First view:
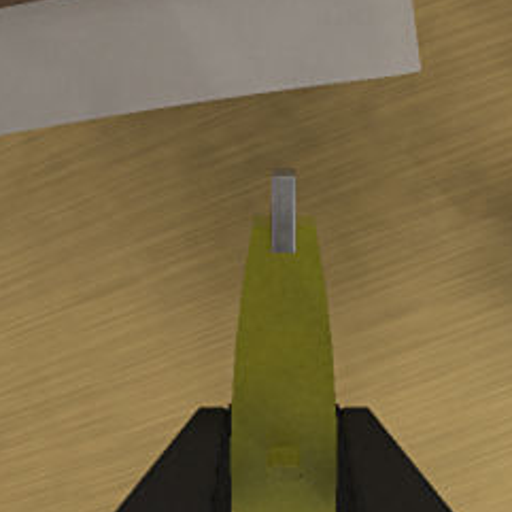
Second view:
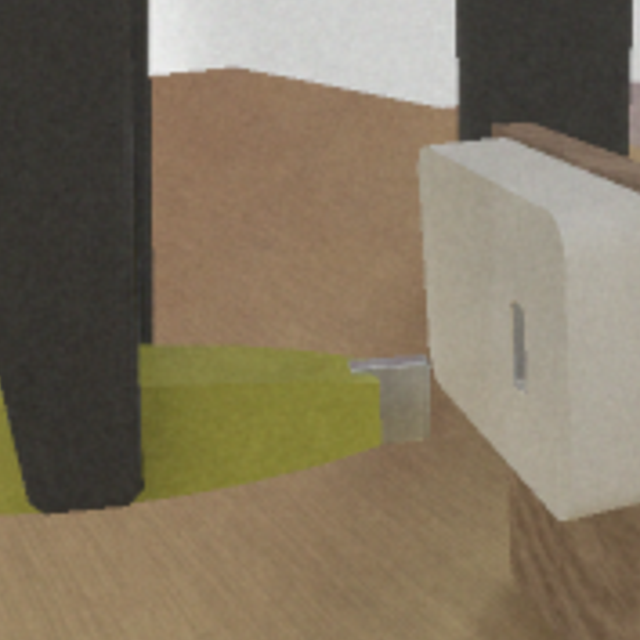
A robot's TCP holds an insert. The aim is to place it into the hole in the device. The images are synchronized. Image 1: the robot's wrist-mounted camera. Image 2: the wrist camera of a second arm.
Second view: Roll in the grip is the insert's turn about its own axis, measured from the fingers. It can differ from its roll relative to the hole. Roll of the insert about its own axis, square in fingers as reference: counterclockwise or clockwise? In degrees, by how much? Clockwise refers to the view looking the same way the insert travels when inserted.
0 degrees
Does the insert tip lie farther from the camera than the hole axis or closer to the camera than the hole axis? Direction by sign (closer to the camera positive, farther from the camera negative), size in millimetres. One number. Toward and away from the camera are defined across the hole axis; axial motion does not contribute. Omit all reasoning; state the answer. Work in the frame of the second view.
-2.5
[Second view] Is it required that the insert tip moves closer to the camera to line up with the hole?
Yes
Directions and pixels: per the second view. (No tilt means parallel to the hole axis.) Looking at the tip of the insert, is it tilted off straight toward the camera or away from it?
Toward
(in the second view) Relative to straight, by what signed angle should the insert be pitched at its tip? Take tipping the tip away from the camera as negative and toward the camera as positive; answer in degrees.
-6°
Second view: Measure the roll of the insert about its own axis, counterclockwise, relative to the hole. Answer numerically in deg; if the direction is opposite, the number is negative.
0
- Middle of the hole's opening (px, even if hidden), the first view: (275, 79)
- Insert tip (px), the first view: (283, 171)
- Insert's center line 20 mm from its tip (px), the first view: (283, 325)
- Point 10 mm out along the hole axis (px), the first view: (287, 162)
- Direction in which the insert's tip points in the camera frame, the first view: [0.00, -0.97, -0.23]
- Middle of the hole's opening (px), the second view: (518, 347)
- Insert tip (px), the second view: (427, 397)
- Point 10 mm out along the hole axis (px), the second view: (441, 360)
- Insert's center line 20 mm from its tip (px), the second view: (259, 411)
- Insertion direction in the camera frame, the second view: [0.93, -0.14, 0.34]
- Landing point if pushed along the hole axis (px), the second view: (517, 380)
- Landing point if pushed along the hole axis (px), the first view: (270, 78)
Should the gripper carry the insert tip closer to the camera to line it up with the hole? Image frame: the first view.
Yes
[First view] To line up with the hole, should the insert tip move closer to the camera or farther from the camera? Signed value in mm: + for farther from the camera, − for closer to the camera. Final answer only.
-4.7
